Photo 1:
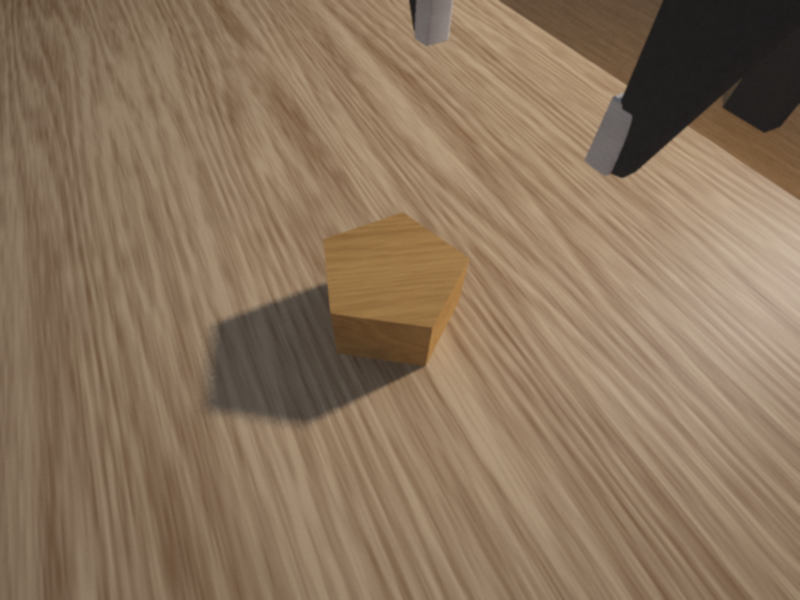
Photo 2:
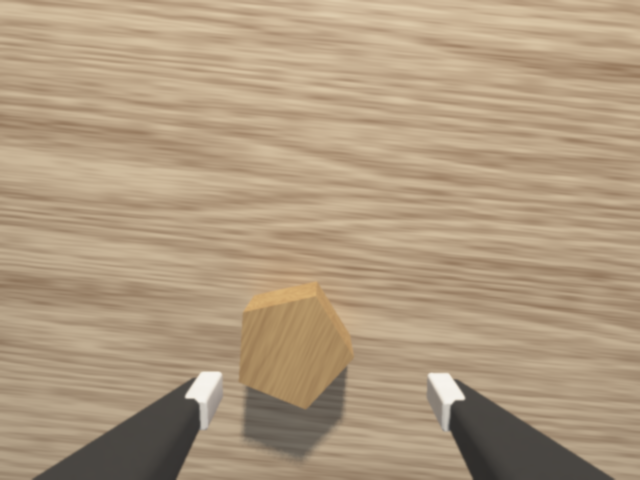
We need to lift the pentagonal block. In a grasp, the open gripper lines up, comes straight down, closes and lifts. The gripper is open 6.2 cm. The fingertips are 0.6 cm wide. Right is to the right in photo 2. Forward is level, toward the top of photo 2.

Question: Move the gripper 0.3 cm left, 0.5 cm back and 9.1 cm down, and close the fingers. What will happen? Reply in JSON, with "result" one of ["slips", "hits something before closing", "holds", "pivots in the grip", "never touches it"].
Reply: {"result": "hits something before closing"}

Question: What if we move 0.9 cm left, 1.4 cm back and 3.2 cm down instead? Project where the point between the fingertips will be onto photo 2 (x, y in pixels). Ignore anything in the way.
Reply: [301, 376]

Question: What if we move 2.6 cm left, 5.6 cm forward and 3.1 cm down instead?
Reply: [254, 198]

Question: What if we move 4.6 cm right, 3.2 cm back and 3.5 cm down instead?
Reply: [436, 415]
